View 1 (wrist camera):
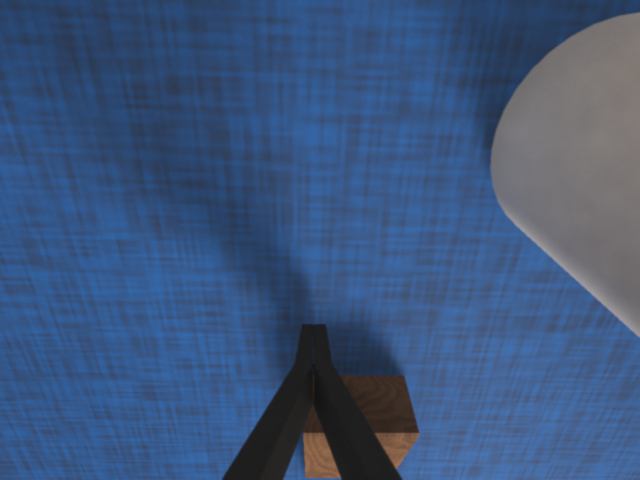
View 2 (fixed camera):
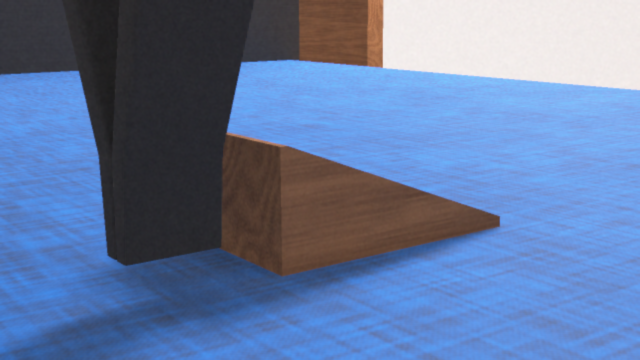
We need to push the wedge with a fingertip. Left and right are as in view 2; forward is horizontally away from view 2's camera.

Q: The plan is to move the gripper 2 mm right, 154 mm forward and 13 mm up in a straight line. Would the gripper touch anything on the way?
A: Yes.
